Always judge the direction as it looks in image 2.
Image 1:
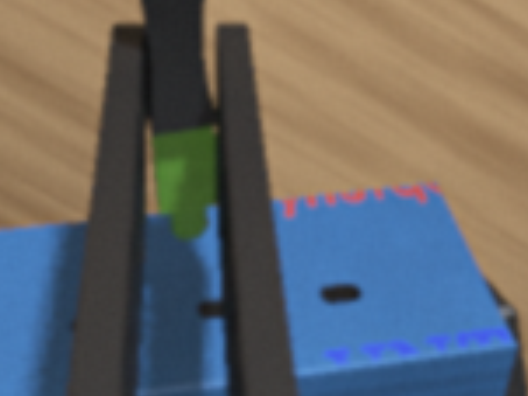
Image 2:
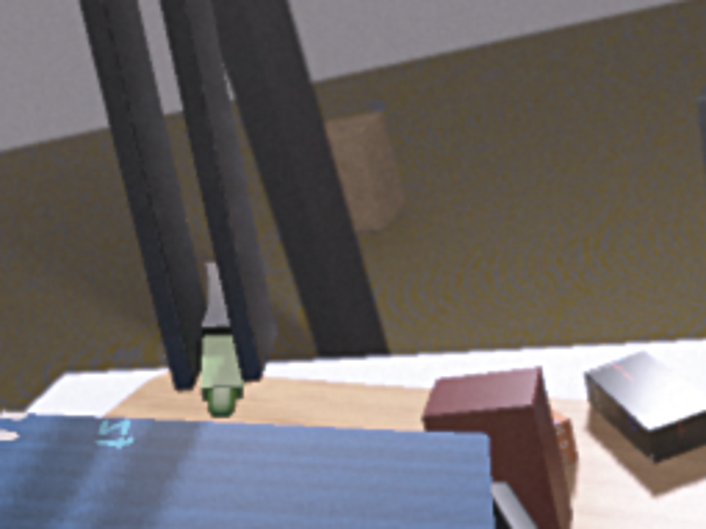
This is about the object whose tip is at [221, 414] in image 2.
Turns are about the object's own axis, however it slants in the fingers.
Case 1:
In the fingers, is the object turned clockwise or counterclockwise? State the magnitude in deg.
clockwise, 9 degrees
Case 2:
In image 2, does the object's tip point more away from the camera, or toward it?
toward
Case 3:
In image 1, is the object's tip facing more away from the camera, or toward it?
away
